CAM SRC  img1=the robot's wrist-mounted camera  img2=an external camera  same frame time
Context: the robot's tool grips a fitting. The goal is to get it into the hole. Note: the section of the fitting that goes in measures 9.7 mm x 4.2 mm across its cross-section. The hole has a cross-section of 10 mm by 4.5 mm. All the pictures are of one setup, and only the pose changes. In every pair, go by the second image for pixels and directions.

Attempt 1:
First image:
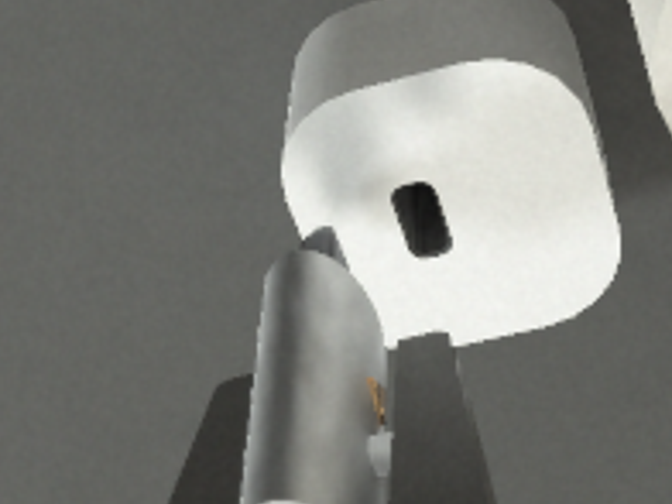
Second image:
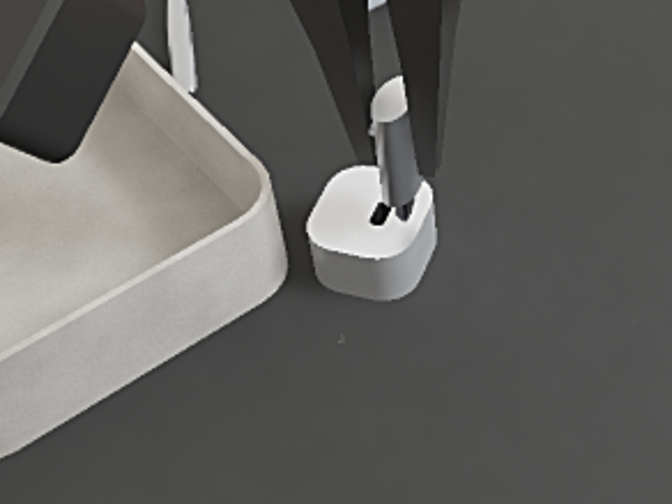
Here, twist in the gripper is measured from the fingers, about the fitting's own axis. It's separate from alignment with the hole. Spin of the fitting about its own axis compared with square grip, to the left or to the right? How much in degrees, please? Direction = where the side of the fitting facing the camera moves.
0°

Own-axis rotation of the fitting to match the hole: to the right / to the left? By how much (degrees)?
0°

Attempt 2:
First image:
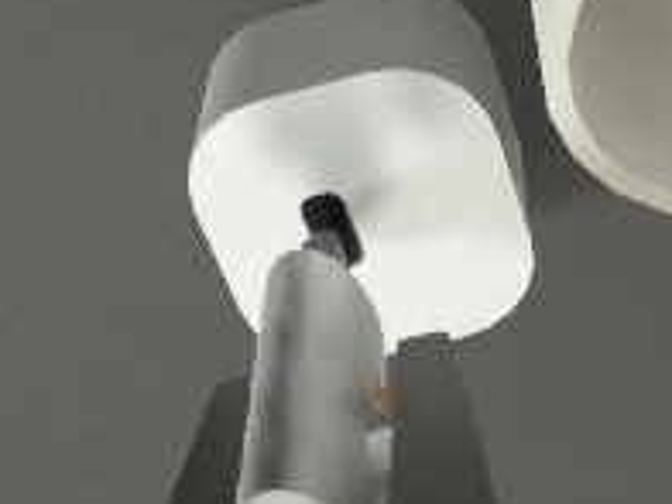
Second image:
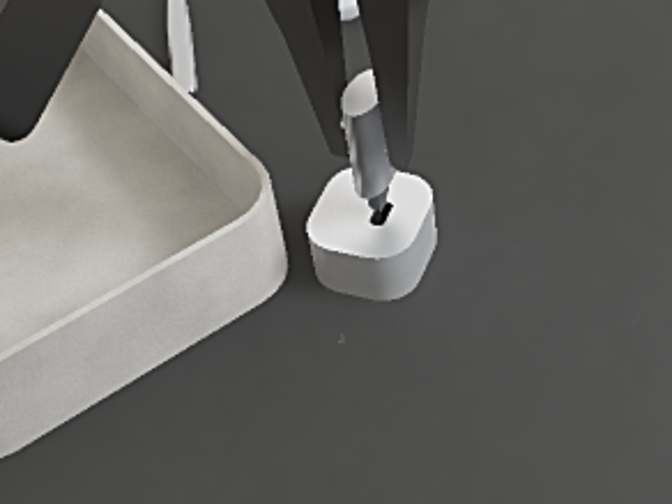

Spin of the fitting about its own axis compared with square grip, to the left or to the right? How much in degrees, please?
0°

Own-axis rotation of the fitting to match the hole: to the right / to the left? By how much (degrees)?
0°

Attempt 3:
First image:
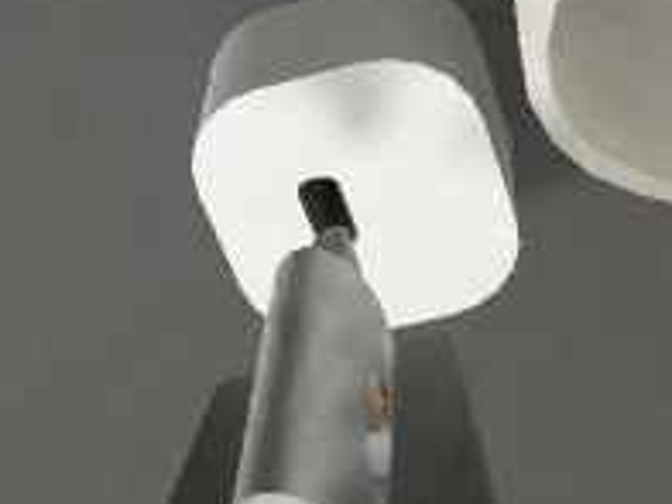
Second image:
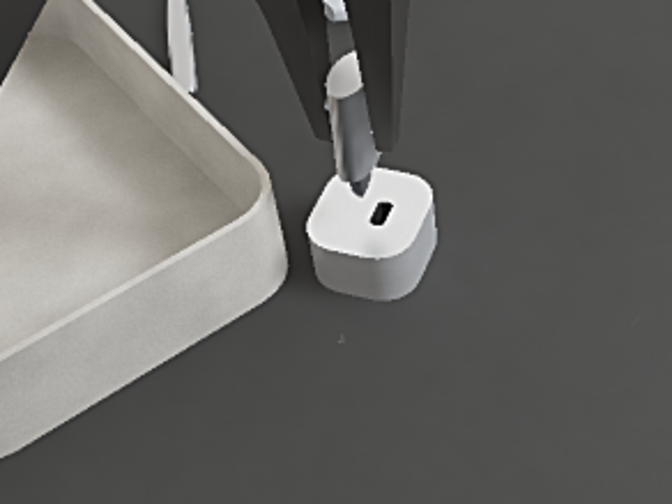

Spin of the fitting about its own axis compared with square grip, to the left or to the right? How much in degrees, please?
0°

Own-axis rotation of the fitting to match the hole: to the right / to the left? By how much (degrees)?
0°

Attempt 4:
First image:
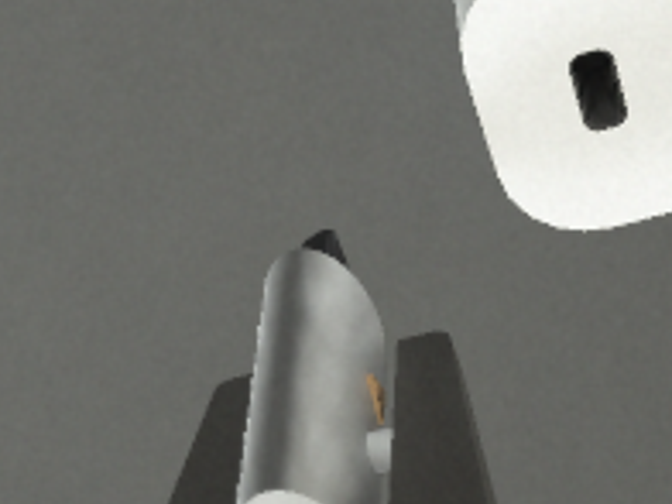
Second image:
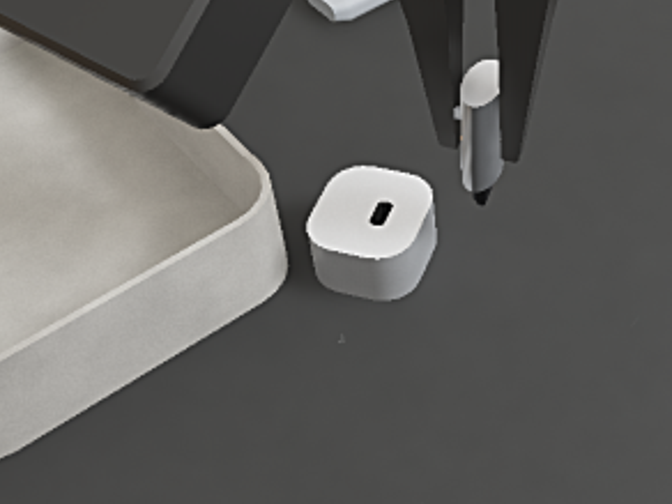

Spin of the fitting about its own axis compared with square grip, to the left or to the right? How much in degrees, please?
0°

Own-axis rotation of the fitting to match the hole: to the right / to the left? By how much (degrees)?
0°
